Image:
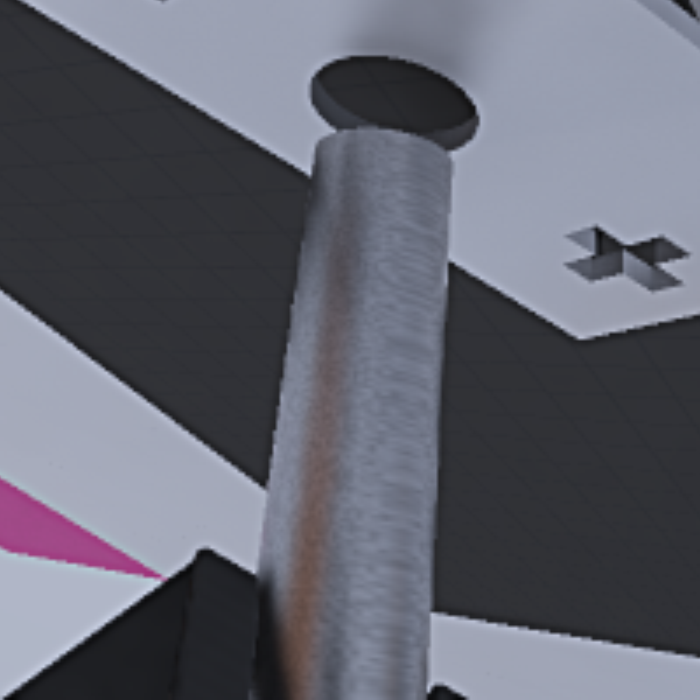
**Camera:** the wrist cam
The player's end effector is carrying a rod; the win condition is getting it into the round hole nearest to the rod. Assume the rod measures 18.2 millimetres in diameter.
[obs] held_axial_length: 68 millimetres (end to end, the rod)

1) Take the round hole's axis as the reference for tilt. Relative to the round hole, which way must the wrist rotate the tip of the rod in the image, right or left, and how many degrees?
Right, 7 degrees
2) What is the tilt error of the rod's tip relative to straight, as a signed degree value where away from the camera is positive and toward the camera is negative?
-6°
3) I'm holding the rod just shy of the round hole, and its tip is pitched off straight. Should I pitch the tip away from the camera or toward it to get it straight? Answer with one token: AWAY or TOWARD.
AWAY
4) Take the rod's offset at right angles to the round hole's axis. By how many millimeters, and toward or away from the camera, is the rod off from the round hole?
3.6 mm away from the camera.
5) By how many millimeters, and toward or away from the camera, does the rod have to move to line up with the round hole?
3.6 mm toward the camera.
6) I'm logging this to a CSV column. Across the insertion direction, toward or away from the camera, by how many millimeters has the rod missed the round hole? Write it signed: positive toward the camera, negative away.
-3.6
